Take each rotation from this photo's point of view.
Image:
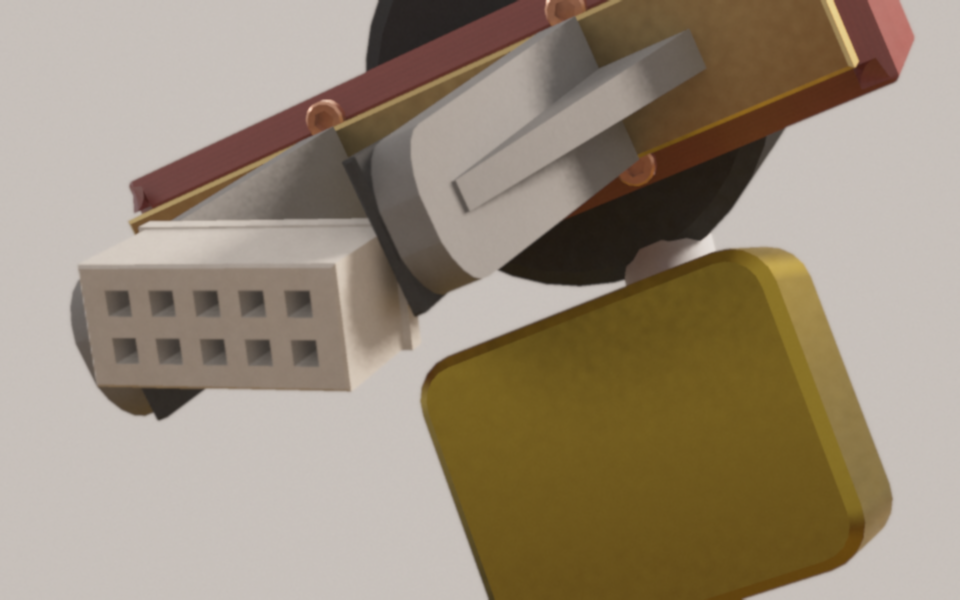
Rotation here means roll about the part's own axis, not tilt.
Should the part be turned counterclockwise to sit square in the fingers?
yes
